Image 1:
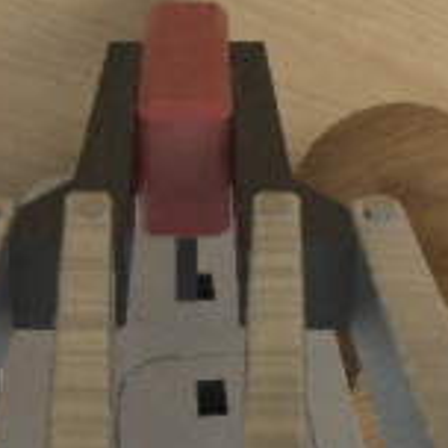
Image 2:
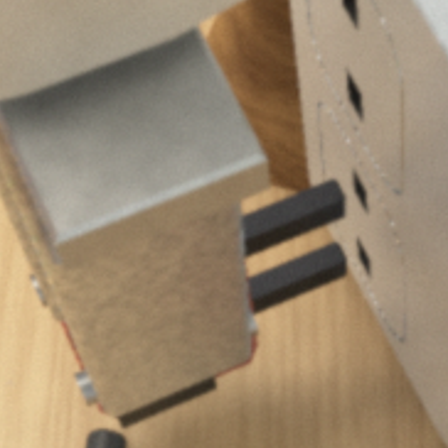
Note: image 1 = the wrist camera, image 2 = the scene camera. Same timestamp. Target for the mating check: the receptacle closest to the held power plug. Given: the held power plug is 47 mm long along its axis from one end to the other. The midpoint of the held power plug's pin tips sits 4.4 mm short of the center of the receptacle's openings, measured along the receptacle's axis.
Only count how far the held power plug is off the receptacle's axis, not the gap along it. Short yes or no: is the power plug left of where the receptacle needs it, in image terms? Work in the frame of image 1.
Yes

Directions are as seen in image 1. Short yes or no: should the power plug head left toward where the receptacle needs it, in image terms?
No

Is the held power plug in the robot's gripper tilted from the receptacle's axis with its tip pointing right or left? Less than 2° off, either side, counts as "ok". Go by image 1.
ok

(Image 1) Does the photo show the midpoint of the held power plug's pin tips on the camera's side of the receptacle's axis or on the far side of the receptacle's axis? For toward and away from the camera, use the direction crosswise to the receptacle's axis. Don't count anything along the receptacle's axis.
camera's side

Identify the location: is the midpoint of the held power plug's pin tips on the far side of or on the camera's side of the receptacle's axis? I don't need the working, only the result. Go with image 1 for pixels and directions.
camera's side

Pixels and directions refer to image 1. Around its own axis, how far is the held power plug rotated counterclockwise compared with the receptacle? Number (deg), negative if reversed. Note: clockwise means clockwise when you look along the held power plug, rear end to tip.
-4

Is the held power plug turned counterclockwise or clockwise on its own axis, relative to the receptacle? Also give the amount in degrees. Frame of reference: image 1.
clockwise, 4°
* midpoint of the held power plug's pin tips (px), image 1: (187, 251)
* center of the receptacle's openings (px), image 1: (196, 247)
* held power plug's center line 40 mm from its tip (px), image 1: (186, 79)
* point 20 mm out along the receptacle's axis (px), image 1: (196, 167)
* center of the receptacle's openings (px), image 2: (362, 226)
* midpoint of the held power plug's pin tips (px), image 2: (342, 228)
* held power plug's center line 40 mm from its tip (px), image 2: (111, 324)
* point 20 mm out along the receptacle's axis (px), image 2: (251, 271)
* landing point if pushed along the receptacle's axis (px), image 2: (367, 218)
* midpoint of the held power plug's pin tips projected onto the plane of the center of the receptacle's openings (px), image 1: (187, 269)

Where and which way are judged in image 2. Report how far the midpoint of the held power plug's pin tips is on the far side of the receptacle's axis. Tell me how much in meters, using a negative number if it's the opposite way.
-0.007

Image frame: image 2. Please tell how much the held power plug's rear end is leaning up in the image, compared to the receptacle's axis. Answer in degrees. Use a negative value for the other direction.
0
